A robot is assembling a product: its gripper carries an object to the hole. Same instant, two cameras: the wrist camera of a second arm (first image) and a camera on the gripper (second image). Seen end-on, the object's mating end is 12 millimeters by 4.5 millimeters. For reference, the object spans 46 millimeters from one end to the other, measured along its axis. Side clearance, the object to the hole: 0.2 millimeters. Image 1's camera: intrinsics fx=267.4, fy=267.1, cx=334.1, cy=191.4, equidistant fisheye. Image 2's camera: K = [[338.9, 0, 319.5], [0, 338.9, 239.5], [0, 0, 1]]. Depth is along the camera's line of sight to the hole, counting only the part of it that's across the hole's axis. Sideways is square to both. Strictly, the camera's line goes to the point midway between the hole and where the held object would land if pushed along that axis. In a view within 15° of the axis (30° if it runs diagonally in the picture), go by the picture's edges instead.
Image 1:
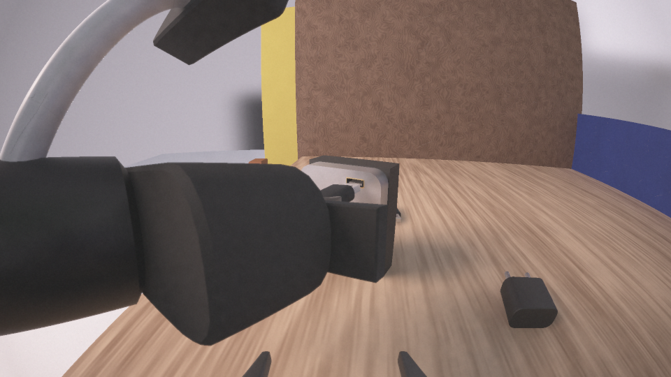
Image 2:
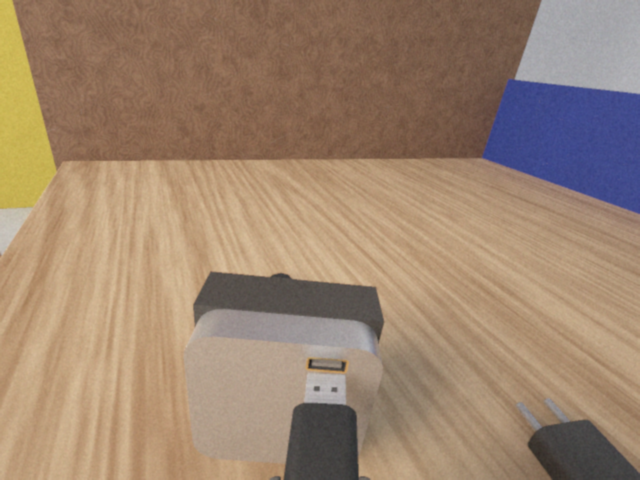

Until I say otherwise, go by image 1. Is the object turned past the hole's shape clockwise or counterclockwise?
counterclockwise
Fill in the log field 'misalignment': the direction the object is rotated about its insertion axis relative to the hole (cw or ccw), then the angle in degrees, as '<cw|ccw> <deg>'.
ccw 6
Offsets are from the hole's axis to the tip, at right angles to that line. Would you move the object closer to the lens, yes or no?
Yes
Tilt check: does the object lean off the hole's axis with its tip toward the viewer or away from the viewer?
Toward
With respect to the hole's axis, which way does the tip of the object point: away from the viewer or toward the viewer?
Toward
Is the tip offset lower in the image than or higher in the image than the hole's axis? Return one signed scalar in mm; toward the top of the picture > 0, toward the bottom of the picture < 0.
-1.5
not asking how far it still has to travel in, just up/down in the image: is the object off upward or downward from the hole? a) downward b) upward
a
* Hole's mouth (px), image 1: [355, 182]
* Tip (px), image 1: [352, 186]
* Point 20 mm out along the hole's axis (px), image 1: [339, 190]
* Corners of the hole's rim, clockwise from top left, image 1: [346, 178], [363, 180], [363, 187], [346, 184]
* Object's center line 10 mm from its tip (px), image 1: [344, 191]
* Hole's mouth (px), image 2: [327, 365]
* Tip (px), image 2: [326, 378]
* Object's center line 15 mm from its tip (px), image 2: [324, 423]
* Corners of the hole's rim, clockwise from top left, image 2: [308, 358], [347, 361], [344, 371], [307, 368]
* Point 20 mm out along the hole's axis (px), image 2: [328, 423]
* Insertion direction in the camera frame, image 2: [0.00, -0.47, 0.88]
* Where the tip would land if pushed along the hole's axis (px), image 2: [326, 369]
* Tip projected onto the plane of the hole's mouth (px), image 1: [354, 185]
